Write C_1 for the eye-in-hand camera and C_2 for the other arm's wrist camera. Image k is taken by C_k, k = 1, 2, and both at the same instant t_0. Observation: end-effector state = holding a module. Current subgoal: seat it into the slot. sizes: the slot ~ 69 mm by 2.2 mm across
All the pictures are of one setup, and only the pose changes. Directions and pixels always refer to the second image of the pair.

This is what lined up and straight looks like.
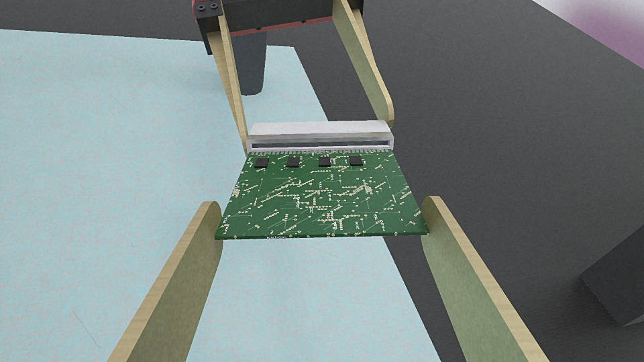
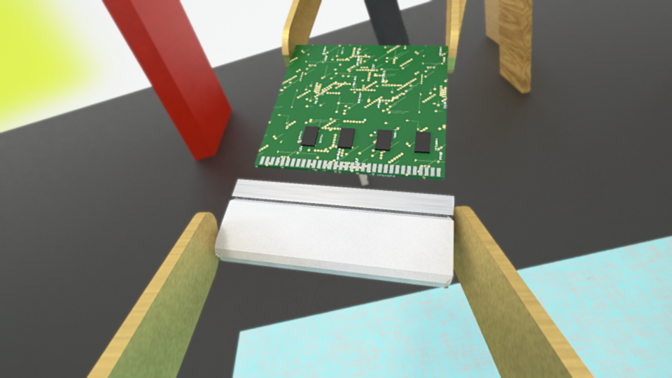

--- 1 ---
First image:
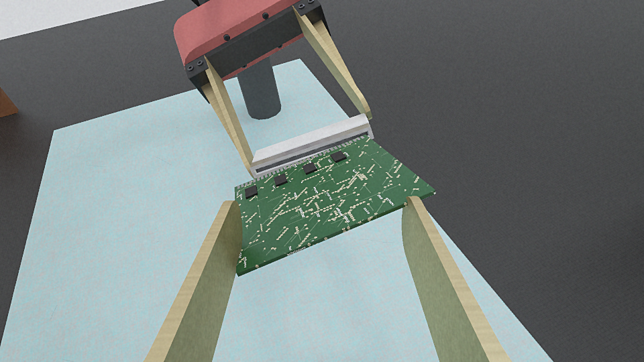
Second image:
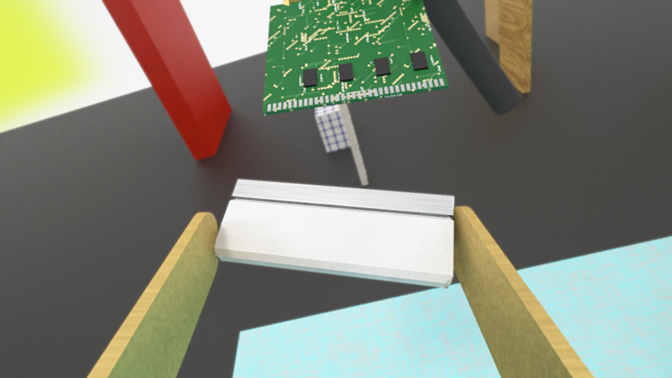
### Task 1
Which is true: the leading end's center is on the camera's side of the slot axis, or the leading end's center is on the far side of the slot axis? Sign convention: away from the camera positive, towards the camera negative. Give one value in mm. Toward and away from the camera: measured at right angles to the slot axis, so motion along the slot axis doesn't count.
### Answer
-10
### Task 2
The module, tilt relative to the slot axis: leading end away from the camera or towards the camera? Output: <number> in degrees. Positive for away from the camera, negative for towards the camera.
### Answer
-3
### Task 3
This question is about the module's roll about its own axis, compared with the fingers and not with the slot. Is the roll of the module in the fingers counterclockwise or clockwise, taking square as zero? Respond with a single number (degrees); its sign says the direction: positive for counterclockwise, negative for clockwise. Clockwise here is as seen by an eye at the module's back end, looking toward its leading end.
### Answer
18
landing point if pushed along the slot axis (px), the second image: (338,175)
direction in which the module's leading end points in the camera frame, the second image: [0.05, 0.83, -0.55]

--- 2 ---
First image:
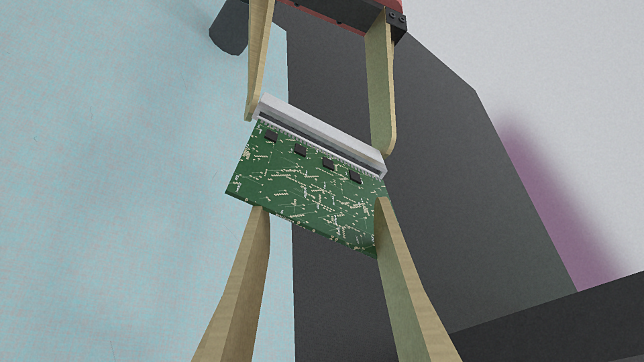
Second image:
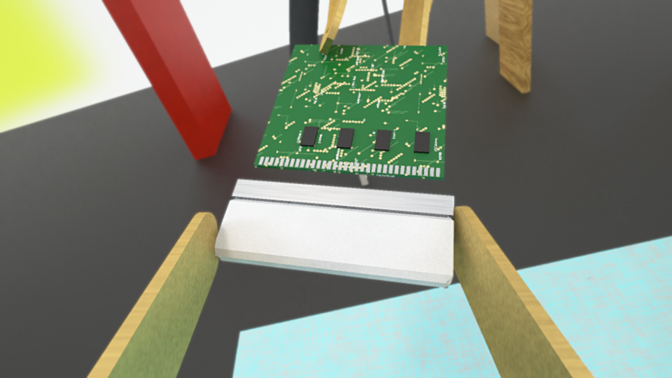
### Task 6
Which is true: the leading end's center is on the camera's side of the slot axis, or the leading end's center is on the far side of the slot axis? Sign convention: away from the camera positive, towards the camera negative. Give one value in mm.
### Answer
0
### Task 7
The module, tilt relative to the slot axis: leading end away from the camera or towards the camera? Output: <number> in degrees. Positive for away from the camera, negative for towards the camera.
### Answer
0
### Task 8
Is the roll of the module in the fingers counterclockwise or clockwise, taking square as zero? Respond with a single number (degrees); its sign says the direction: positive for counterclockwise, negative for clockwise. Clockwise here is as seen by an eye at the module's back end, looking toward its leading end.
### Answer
-29
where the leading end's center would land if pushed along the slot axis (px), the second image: (340,192)
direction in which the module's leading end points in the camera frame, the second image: [-0.17, 0.84, -0.52]

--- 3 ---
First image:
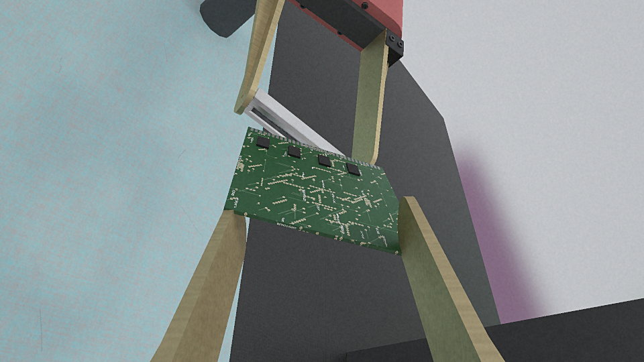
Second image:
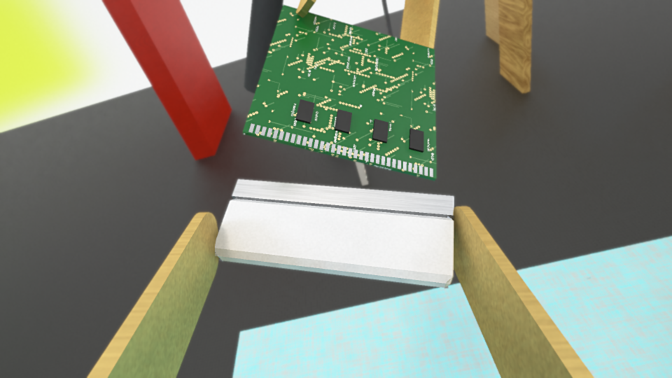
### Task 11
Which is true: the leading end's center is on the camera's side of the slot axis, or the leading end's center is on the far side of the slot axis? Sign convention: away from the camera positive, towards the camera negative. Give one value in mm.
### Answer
-7
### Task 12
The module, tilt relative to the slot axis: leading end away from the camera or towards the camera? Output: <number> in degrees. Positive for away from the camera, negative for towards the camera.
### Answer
0
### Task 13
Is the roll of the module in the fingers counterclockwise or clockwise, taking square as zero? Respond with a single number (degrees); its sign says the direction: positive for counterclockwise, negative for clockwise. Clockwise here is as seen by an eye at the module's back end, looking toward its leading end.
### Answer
-21
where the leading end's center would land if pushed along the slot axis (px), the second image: (337,180)
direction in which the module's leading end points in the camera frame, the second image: [-0.12, 0.85, -0.52]

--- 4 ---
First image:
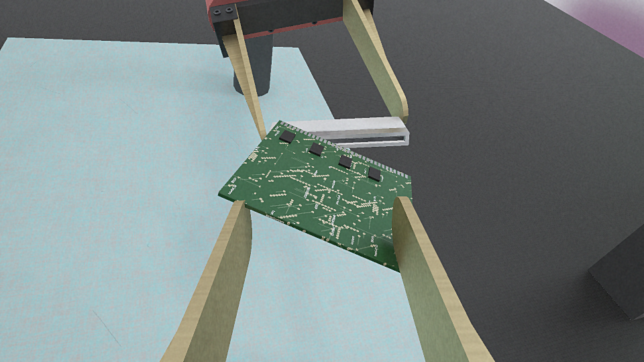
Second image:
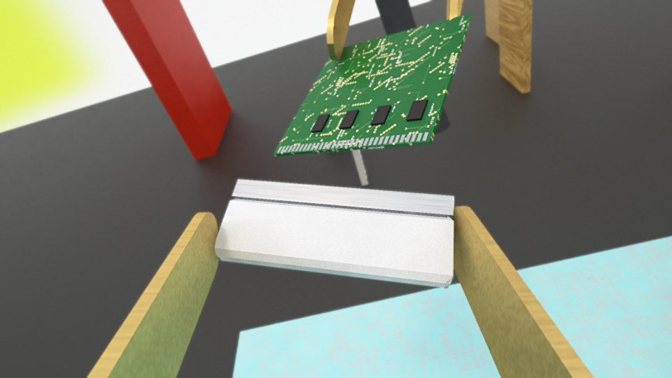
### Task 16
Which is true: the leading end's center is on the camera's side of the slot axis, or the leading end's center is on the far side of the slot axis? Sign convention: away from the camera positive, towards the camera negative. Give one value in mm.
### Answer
-2
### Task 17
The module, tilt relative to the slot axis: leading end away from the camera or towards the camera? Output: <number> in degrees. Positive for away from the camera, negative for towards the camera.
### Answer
1
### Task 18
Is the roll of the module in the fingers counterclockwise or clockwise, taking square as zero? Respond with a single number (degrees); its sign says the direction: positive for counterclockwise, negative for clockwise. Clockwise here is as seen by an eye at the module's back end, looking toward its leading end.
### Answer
-22
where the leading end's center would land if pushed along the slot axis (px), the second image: (333,188)
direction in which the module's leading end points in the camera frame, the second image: [-0.36, 0.80, -0.49]

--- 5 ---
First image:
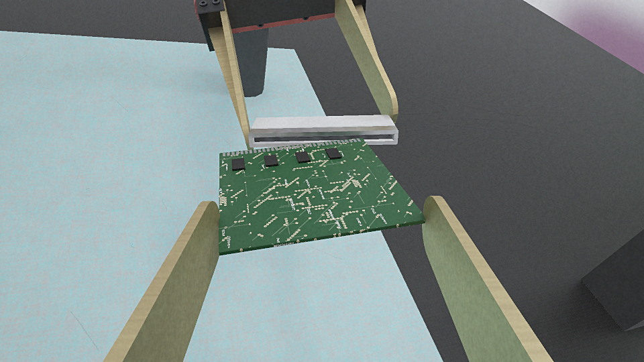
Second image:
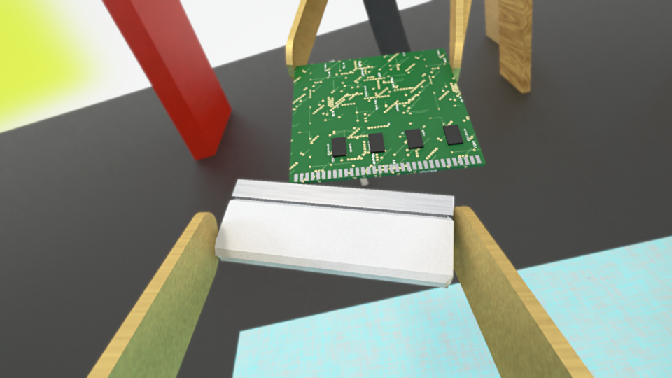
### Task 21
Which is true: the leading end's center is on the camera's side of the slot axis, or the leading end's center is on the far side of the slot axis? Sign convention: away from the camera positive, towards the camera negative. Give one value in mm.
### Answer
-2
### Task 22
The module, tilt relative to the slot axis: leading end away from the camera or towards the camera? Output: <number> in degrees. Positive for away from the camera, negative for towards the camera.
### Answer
-6
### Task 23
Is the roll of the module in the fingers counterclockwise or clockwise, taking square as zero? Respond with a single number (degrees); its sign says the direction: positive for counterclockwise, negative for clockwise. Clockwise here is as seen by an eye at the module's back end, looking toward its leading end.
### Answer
0
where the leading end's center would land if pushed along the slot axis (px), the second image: (383,196)
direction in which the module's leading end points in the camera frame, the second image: [0.04, 0.79, -0.61]
